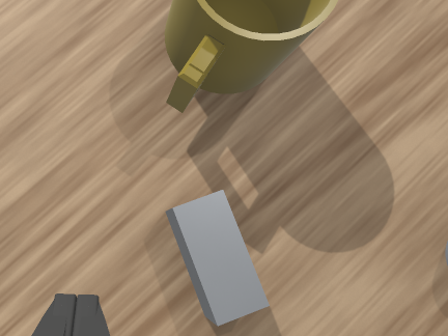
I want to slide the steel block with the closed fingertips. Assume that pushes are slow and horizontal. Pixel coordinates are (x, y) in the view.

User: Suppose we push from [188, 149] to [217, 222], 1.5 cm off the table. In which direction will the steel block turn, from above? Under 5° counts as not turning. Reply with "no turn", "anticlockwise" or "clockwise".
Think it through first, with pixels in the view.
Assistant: In the view, it goes mostly down.
The center of mass is at [213, 255].
The push's line passes right of the center of mass.
Pushing down, right of the center of mass, turns it clockwise.
Answer: clockwise
